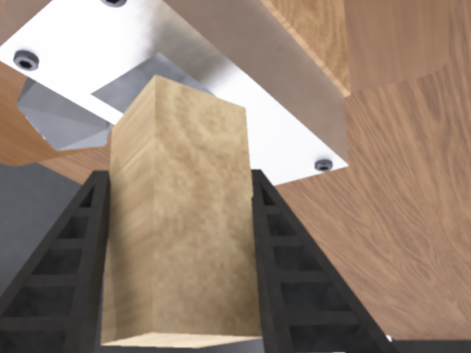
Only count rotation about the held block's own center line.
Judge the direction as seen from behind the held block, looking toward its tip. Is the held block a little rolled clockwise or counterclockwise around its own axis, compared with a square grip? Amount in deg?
Clockwise, 30°
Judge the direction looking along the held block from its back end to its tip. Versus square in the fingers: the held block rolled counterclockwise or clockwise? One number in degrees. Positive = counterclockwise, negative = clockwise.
-30
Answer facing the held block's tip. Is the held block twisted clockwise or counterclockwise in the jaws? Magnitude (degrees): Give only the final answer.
Counterclockwise, 30°
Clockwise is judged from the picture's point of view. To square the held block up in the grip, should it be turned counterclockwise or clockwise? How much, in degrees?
Counterclockwise, 30°
